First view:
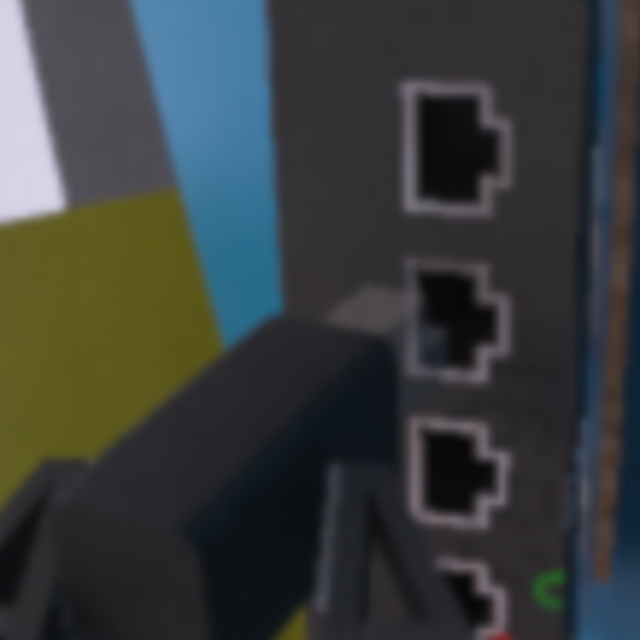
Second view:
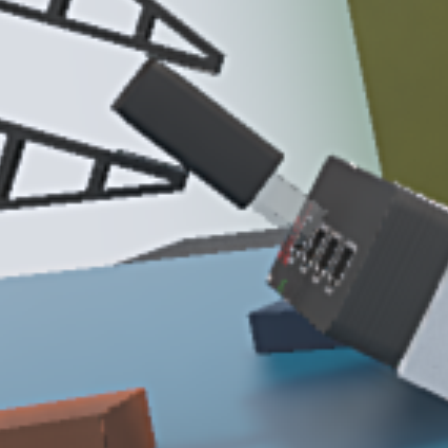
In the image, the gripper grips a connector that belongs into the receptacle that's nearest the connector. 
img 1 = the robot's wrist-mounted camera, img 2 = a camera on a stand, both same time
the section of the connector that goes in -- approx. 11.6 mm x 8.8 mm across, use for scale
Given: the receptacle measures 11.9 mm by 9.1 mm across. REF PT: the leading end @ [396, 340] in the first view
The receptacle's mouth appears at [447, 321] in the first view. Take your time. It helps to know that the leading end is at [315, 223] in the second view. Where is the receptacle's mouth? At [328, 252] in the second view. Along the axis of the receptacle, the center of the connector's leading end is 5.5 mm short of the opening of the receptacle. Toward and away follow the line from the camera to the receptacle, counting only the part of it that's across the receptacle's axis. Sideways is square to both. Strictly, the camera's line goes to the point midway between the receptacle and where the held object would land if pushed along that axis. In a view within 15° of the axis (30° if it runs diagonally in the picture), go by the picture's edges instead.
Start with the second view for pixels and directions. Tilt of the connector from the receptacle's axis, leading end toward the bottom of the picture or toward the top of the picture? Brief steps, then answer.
Leading end at [315, 223]
30 mm back along its center line: [204, 138]
If it were straight, that would be at [189, 161]
The difference has a component of 27.1 px toward the top of the picture
At about 4.88 px/mm, that's 27.1 / 4.88 = 5.6 mm
Its tail end leans asin(5.6 / 30) = 11° that way, so its leading end points toward the bottom of the picture
Final answer: Down
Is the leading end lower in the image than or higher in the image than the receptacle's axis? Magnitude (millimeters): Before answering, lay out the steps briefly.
Leading end at [315, 223], receptacle at [328, 252]
Gap along the axis ≈ 5.5 mm
Pushed straight in, it lands at [338, 234]
Its miss has a component of 20.8 px toward the top of the picture
Scale that way ≈ 4.84 px/mm
Offset = 20.8 / 4.84 = 4.3 mm
Final answer: Higher, 4.3 mm
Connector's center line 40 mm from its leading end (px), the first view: [193, 544]
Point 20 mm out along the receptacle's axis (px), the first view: [405, 414]
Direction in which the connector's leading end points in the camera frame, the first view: [0.36, -0.36, 0.86]
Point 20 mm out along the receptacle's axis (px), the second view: [245, 212]
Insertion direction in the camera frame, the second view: [0.86, 0.47, 0.20]
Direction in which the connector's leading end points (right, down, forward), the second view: [0.76, 0.63, 0.17]
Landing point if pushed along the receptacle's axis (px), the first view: [408, 317]
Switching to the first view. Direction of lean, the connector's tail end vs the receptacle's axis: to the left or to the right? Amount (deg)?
Left, 10 degrees
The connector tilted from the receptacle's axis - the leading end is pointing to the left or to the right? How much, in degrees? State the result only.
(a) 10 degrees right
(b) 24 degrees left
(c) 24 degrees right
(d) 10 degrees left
a
